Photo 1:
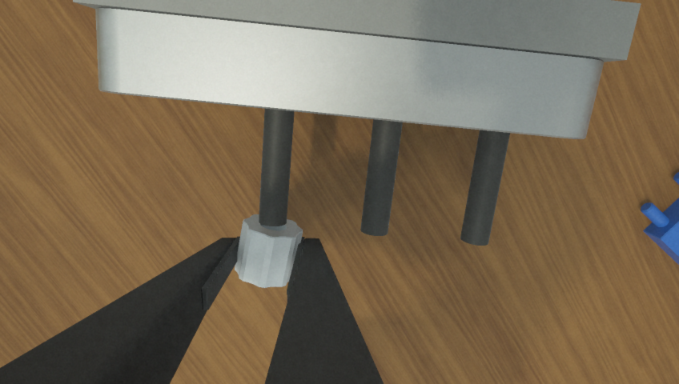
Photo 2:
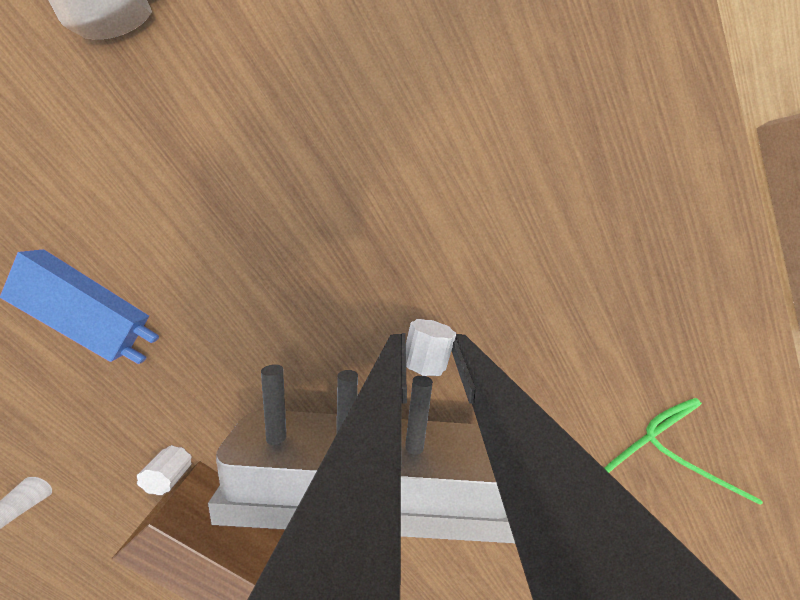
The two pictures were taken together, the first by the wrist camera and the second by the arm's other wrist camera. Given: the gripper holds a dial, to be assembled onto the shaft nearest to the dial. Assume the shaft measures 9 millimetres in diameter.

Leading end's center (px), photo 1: (273, 225)
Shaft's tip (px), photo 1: (272, 221)
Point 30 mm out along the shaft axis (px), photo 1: (267, 304)
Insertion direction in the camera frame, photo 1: [0.10, -0.96, -0.24]
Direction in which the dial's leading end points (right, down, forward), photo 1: [0.22, -0.94, -0.26]
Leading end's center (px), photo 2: (423, 364)
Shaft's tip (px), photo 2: (422, 380)
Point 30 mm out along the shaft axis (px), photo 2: (430, 318)
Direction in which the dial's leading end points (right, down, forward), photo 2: [-0.21, 0.94, 0.27]
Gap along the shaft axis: 3.8 mm
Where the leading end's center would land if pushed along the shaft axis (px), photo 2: (422, 371)
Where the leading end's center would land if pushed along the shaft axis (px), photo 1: (274, 214)

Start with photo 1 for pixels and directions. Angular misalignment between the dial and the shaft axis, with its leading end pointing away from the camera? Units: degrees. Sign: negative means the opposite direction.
-2

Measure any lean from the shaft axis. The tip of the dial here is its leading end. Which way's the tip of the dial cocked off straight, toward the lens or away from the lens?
Toward

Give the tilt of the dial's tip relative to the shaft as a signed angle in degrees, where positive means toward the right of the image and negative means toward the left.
+7°

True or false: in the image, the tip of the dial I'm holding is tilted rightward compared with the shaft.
True

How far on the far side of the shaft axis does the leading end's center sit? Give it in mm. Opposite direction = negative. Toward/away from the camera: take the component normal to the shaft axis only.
7.8
